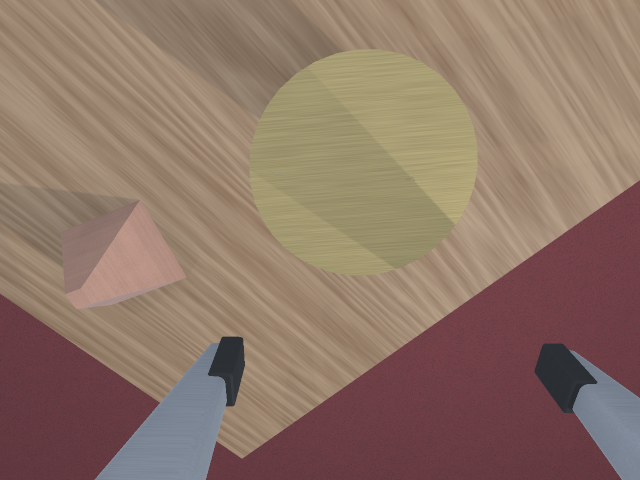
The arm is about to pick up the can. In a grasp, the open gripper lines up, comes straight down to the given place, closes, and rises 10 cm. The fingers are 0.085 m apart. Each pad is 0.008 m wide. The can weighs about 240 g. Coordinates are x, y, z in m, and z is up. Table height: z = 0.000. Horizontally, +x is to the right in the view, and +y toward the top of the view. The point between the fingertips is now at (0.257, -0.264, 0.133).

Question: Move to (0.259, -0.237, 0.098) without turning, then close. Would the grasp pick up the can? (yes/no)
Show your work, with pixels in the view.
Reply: Open fingertips: (261, 221) and (507, 227)
Their height above the table: 0.098 m
Way in: clear.
The fingers overlap it by 0.036 m from their tips.
They only catch its edge, so the first finger pushes it aside.
Answer: no
